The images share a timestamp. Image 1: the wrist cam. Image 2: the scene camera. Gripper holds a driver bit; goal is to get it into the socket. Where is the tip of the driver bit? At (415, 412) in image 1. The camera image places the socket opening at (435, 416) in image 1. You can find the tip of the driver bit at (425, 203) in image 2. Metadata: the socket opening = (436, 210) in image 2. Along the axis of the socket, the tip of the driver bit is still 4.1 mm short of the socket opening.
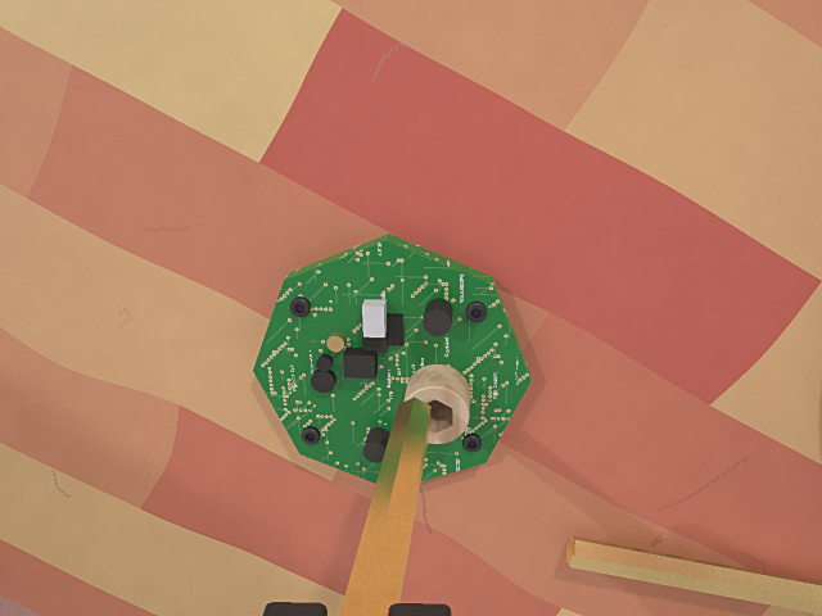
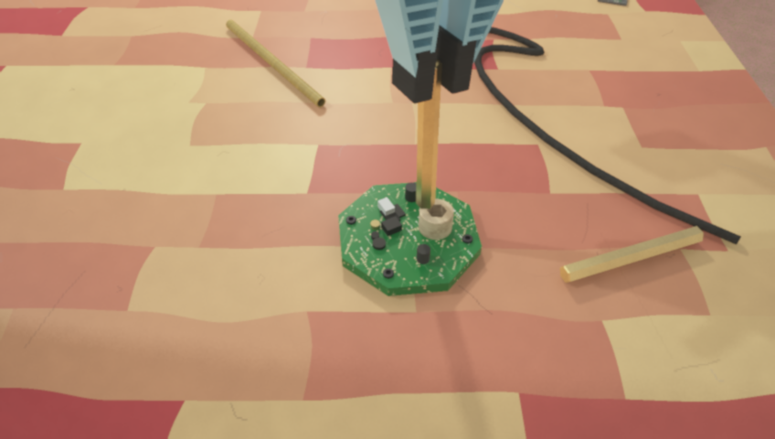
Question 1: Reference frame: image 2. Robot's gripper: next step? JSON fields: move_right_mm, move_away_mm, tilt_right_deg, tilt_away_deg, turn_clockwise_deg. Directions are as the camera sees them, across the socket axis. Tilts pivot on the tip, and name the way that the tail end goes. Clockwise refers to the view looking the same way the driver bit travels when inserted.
{"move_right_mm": 5.9, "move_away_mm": 0.0, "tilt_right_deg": 2, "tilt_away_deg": 0, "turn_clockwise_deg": 0}

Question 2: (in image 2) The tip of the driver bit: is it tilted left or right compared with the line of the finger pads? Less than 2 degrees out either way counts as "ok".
right
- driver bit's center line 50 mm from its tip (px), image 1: (382, 558)
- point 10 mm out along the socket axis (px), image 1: (432, 439)
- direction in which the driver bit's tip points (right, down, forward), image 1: [0.12, -0.35, 0.93]
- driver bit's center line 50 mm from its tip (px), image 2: (428, 121)
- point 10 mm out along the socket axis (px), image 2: (438, 196)
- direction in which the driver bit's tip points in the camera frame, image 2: [0.03, 0.69, 0.73]
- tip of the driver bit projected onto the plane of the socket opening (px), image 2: (425, 209)
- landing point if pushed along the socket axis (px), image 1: (416, 404)

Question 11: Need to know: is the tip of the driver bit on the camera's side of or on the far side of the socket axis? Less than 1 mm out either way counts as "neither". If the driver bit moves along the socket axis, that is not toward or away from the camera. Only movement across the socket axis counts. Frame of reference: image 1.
camera's side

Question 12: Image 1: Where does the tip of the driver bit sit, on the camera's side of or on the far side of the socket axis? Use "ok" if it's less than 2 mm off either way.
camera's side
